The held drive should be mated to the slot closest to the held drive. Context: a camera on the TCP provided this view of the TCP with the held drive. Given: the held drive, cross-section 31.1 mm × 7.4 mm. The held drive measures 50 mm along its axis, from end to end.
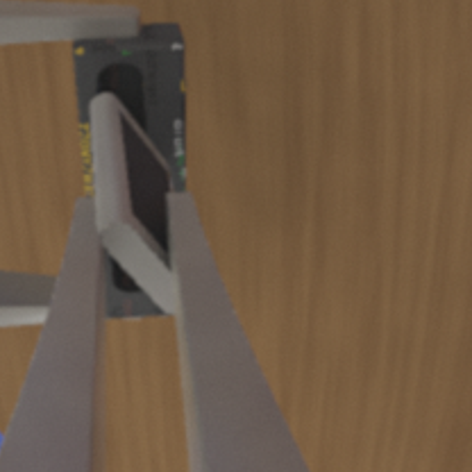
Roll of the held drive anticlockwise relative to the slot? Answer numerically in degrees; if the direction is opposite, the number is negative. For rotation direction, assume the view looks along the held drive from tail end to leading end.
30
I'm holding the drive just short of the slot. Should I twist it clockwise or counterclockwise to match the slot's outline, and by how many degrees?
Clockwise, 30 degrees.
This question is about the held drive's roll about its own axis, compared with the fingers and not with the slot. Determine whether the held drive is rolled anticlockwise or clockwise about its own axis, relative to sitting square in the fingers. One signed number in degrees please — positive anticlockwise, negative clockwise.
30
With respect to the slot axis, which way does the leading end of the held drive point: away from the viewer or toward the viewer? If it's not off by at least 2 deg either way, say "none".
toward
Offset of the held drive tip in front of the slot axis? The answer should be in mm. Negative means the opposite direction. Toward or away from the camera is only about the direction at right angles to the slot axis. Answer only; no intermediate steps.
-2.2
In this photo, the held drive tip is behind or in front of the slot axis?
behind
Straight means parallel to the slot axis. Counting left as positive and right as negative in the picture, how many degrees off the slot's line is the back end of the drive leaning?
-3°
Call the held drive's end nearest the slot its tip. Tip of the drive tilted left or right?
Left
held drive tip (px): (130, 137)
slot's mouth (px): (123, 126)
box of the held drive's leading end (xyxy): [90, 93, 167, 178]
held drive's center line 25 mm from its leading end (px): (138, 196)
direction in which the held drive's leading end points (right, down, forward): [-0.06, -0.72, 0.70]
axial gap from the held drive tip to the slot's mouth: 2.3 mm
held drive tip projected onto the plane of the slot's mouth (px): (130, 133)
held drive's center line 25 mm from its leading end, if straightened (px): (132, 184)
